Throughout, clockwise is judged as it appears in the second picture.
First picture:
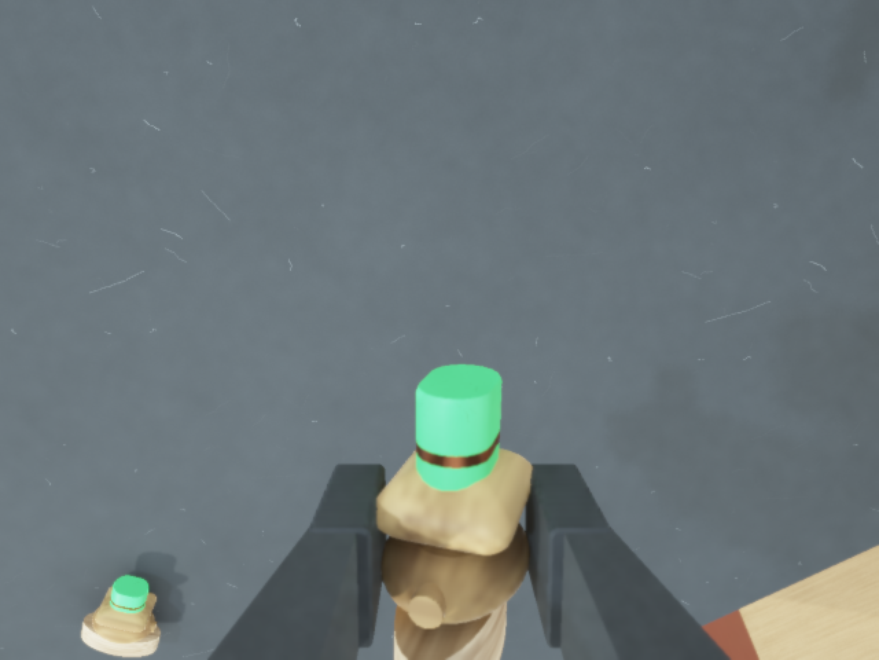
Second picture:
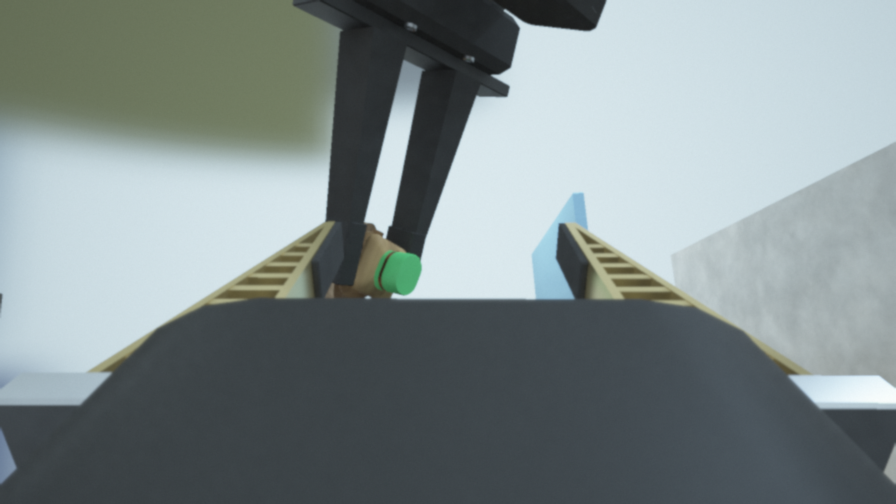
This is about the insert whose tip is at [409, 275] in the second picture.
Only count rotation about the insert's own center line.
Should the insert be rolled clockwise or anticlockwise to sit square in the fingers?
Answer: Anticlockwise
